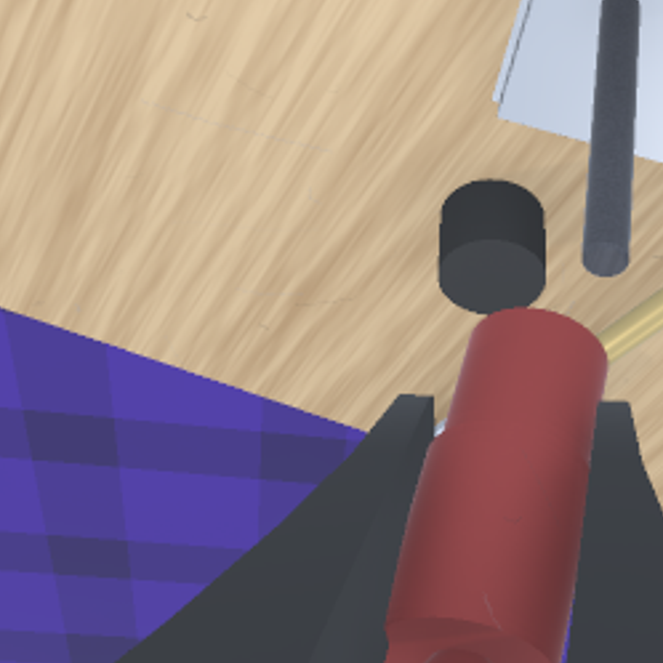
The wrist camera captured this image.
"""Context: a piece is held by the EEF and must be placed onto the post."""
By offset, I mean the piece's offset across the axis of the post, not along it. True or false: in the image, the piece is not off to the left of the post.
False
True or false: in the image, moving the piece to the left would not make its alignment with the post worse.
False
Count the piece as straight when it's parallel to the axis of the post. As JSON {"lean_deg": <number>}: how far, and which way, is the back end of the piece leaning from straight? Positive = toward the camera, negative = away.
{"lean_deg": -1.6}
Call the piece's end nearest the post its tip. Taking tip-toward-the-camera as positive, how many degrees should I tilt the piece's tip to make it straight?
-1.6 degrees
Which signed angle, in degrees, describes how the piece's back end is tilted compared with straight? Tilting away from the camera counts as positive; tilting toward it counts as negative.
+1.6°
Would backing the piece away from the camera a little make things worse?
No
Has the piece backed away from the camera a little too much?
No
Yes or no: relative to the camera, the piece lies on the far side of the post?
No
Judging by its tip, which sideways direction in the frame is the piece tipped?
Right
